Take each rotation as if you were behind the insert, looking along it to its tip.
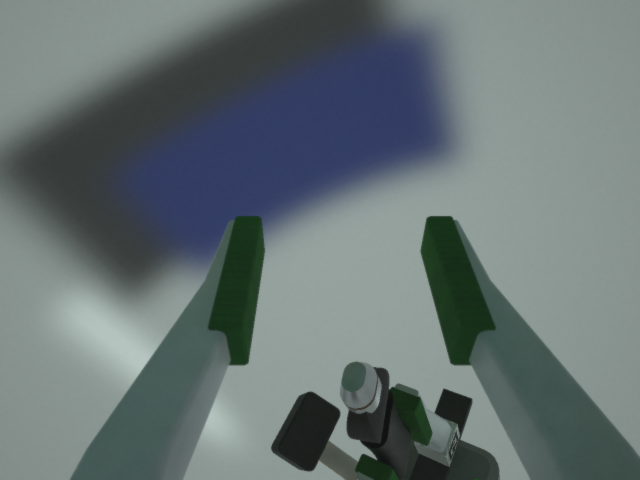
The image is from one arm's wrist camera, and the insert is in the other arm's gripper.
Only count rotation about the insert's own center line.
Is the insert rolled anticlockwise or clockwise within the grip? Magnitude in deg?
15 degrees clockwise
